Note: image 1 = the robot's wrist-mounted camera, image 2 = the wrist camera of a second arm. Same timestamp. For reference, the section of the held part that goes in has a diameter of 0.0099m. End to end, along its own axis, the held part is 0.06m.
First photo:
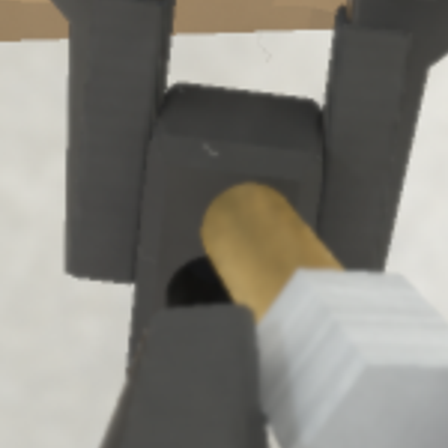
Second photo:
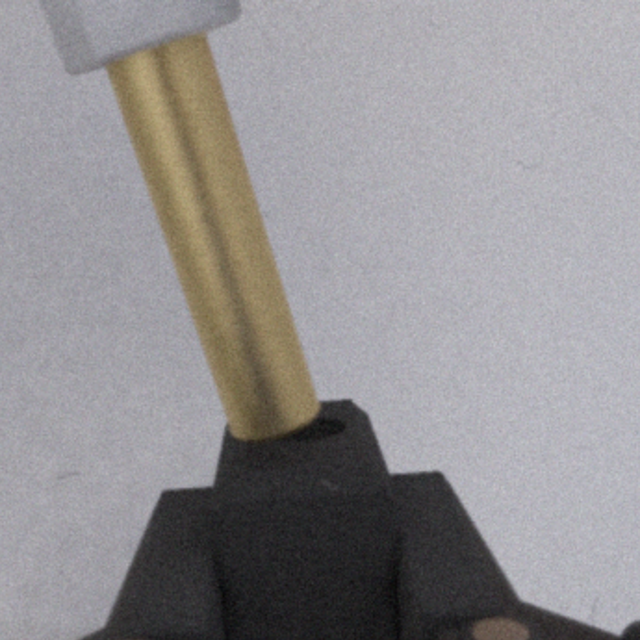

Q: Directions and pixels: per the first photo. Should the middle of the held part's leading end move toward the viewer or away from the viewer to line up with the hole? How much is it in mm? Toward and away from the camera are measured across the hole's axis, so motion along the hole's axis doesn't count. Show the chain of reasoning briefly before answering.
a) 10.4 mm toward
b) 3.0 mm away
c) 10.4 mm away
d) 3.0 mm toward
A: The first photo: tip at (246, 227), hole at (214, 301)
The second photo: tip at (277, 425), hole at (301, 428)
Let g be the gap along the axis, d the offset away from the first photo's camera, and s the offset to the right in the first photo
s ≈ 2.4 mm
In the first photo it looks -8.2 mm out along the axis: 0.4 g + 0.91 d - 0.02 s = -8.2
In the second photo it looks 0.5 mm out along the axis: 0.97 g + 0.26 d = 0.5
Solving: g = 3.3 mm, d = -10.4 mm
Answer: c
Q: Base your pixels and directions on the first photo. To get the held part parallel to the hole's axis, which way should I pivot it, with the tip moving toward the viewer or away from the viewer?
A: toward
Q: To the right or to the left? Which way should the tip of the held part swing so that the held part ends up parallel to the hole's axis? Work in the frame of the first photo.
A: right
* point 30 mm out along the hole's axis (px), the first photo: (194, 432)
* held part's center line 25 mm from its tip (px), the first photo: (299, 302)
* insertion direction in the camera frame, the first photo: [0.01, -0.35, 0.94]
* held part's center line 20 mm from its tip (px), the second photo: (219, 247)
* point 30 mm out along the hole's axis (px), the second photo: (282, 166)
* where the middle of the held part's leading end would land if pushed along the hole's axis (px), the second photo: (280, 455)
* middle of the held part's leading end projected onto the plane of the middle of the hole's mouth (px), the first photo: (248, 216)
